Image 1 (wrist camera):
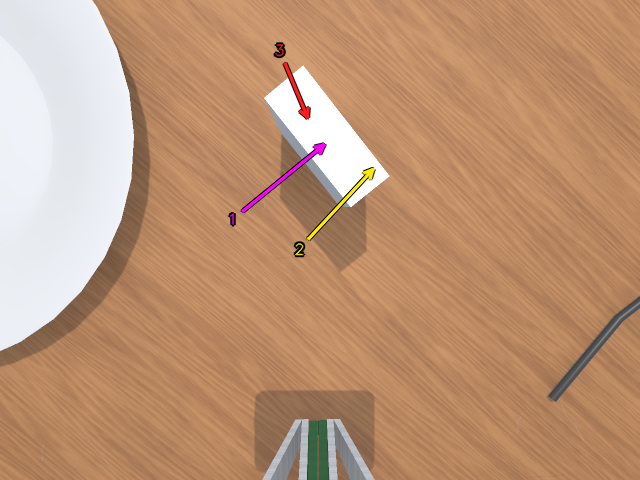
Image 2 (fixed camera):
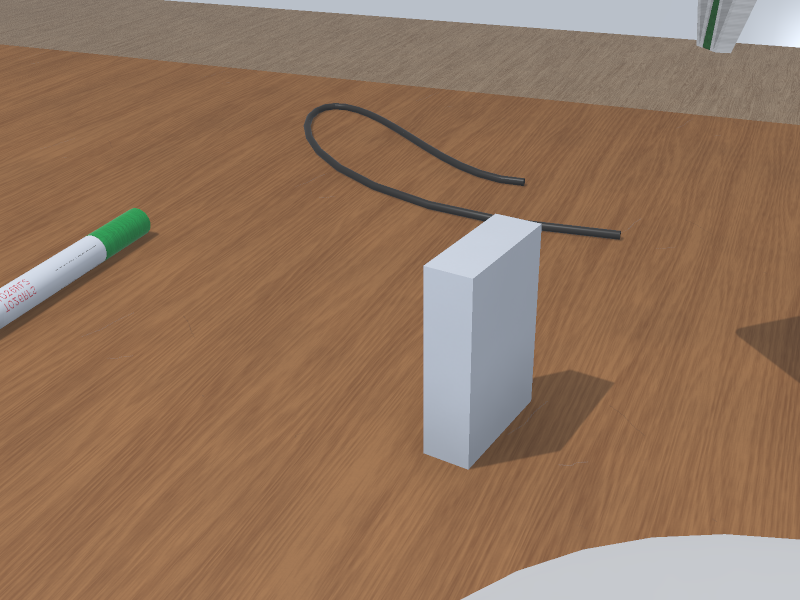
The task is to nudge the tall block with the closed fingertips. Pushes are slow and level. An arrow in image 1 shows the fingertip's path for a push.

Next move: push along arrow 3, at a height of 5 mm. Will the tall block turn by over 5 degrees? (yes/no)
no
